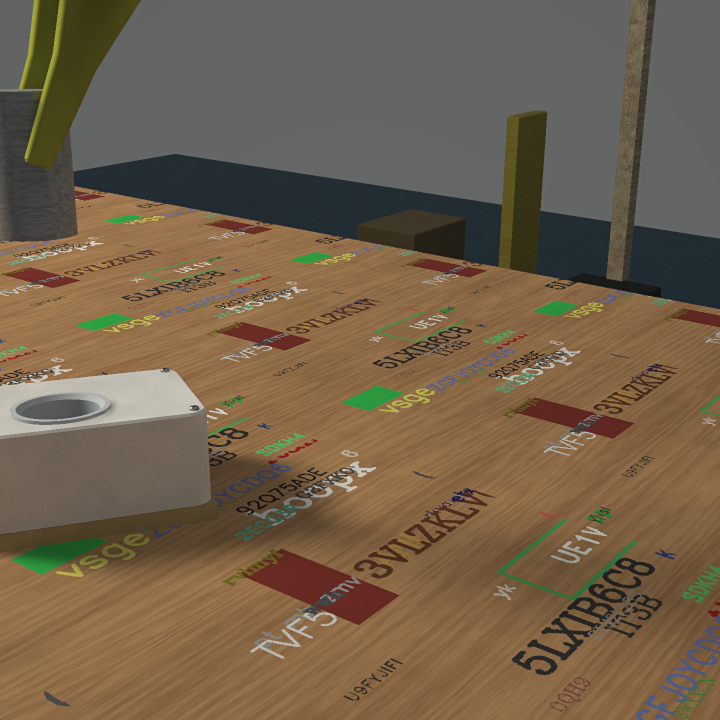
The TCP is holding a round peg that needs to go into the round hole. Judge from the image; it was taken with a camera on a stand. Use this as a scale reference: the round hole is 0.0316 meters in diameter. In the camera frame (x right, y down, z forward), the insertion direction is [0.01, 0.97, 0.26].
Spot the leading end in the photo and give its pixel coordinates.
[36, 235]
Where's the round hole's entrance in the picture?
[60, 406]
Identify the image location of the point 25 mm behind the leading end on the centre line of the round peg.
[31, 170]
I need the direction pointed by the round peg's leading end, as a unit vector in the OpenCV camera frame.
[0.01, 0.97, 0.26]
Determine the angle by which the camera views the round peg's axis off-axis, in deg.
81.7
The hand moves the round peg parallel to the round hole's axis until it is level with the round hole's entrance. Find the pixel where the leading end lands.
[51, 409]
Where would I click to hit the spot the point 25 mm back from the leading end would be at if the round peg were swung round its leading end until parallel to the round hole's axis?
[31, 170]
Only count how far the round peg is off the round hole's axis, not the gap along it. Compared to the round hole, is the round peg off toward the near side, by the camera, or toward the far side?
Toward the near side, 3.6 mm.
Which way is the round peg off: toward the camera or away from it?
Toward the camera, 3.6 mm.
